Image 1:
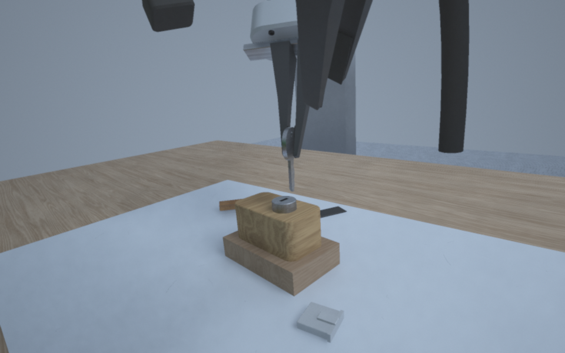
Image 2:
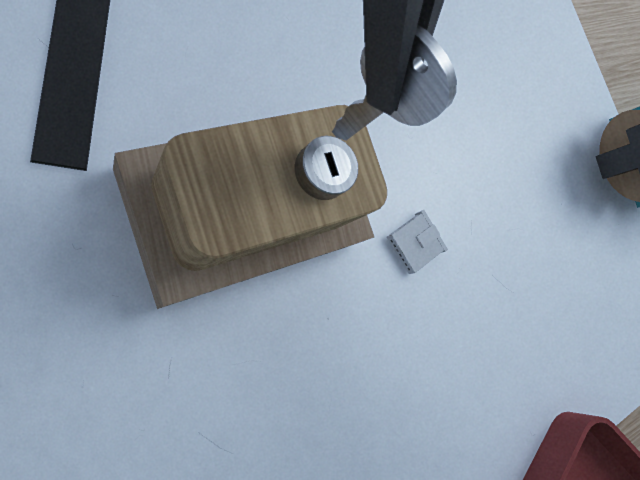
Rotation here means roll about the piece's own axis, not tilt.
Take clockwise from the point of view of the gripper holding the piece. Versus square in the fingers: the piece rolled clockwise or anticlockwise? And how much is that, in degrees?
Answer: 6° clockwise

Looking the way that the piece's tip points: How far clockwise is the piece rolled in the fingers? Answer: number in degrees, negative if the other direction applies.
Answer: 6

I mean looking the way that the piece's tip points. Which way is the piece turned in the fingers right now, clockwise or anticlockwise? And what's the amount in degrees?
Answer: 6° clockwise
